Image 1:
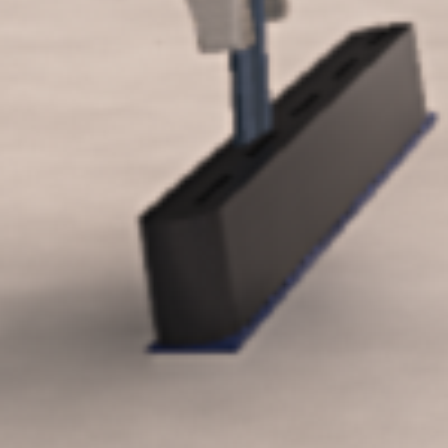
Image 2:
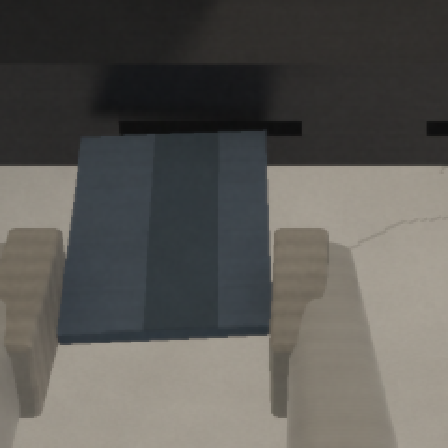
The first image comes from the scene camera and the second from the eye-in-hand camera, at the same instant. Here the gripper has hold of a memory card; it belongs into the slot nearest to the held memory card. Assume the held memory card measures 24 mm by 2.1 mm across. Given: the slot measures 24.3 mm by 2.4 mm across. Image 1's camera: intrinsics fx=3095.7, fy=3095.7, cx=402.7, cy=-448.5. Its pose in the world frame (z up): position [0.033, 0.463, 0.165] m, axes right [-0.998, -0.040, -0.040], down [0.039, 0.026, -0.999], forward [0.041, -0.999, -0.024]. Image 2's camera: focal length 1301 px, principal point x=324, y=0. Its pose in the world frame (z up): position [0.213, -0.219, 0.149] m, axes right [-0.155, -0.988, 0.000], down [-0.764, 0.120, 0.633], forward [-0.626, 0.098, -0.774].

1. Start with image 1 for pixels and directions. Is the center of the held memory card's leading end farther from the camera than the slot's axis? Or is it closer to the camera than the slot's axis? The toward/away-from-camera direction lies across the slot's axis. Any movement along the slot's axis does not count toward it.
Closer

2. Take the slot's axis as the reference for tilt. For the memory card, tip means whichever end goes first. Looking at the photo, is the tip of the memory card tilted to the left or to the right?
To the left.

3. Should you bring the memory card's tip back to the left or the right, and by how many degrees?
The right, 5°
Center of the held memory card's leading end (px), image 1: x=253, y=137
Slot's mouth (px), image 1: x=262, y=144
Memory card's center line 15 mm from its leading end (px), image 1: x=249, y=65
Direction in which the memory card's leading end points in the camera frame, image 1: [0.06, 1.00, -0.04]
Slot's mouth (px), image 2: x=210, y=128
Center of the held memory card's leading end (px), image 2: x=174, y=138
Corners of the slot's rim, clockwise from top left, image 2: x=118, y=121, x=302, y=121, x=302, y=135, x=120, y=135
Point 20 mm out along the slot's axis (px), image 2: x=198, y=232
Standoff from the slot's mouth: 3 mm
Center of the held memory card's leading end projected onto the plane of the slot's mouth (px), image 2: x=176, y=126
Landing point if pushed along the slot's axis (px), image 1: x=255, y=149

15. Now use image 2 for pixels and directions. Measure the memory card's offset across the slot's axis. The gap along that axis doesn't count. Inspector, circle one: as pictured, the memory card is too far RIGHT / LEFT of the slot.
Left

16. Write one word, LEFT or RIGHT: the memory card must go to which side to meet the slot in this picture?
RIGHT
